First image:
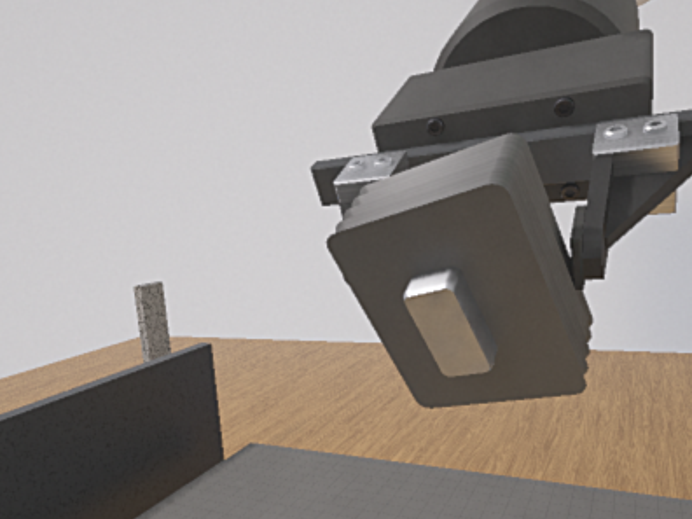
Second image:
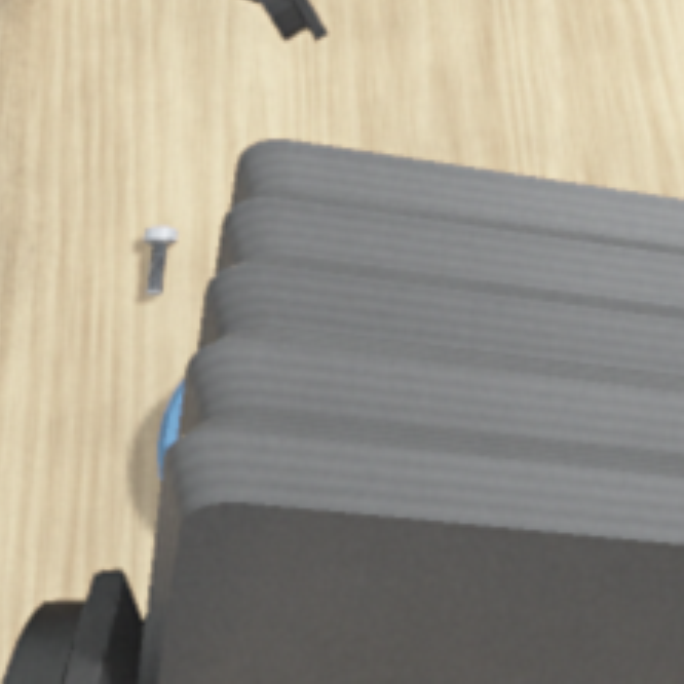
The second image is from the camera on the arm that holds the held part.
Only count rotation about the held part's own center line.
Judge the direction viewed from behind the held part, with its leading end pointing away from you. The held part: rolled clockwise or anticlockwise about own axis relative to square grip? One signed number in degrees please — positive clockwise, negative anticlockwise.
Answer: 13
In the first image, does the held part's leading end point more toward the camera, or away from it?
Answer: toward
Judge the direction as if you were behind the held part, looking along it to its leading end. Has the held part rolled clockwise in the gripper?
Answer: yes
